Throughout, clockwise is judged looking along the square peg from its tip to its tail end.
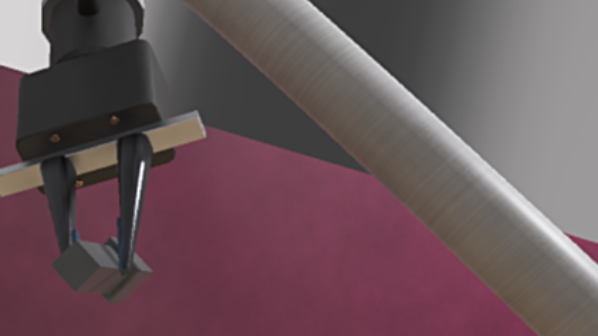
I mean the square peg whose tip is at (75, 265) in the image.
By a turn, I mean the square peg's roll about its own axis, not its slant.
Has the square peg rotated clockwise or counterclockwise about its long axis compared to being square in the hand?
Counterclockwise
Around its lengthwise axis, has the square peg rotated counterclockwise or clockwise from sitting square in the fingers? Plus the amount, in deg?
Counterclockwise, 29 degrees
